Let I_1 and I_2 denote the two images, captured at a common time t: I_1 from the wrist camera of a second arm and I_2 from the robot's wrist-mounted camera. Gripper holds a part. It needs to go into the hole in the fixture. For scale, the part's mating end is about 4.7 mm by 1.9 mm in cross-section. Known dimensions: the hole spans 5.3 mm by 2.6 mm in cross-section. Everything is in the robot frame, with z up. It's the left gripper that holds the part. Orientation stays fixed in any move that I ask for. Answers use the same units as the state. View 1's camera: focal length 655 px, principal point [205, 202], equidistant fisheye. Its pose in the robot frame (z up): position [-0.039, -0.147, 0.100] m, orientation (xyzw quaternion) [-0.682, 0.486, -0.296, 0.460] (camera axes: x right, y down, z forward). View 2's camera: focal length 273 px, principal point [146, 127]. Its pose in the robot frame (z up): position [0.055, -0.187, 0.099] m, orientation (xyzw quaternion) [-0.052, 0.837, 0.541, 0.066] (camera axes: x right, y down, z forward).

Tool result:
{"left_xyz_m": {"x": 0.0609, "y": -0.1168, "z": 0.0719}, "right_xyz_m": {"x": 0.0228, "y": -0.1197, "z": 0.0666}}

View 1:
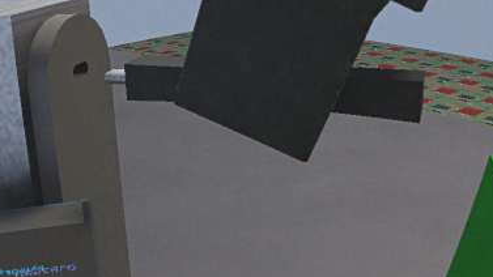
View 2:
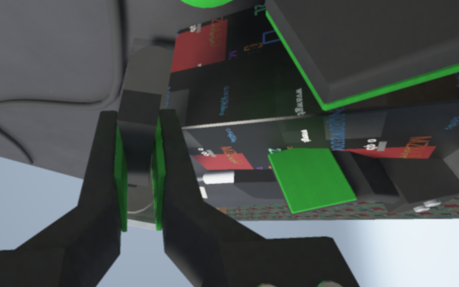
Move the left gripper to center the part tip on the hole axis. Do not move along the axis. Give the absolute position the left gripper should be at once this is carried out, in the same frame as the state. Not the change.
{"x": 0.0643, "y": -0.1168, "z": 0.0722}
